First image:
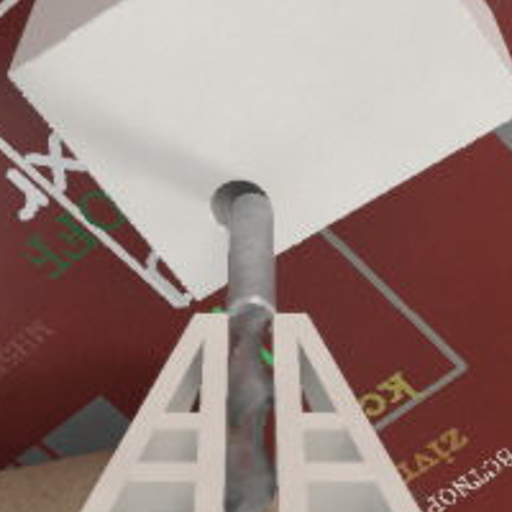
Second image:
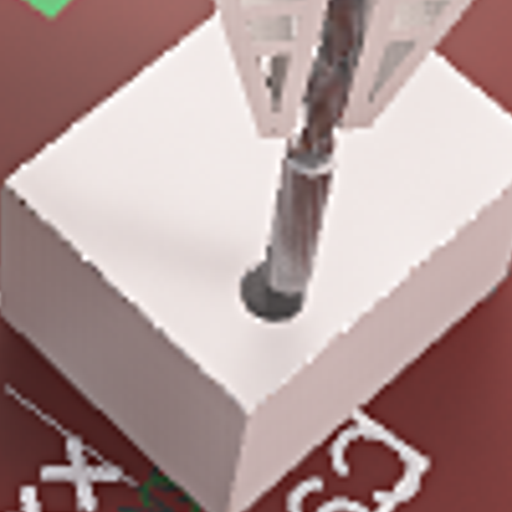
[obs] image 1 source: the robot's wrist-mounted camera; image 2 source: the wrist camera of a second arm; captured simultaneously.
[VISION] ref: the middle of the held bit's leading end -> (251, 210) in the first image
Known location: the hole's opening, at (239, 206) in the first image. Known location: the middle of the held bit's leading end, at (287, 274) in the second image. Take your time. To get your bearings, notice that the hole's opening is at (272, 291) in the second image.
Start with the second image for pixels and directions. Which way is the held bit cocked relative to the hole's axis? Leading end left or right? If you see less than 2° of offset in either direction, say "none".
none
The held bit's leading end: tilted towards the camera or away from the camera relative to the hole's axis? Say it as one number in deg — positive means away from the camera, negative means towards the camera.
-2
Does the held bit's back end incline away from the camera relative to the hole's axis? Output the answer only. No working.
Yes
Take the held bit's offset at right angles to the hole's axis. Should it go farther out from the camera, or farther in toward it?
Farther in toward the camera, 1.3 mm.
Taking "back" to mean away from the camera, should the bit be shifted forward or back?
forward
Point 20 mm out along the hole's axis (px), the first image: (238, 285)
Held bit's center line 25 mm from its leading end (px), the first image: (251, 307)
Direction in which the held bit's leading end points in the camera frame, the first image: [0.00, -0.38, 0.92]
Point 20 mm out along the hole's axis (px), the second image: (290, 210)
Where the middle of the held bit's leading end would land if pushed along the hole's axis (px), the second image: (285, 284)
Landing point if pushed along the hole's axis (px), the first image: (251, 201)
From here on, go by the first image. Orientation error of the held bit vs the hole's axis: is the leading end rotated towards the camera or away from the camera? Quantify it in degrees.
2° away
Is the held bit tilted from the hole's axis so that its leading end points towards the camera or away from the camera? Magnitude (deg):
2° away
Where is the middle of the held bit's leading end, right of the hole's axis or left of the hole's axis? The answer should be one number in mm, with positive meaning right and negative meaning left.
+1.7
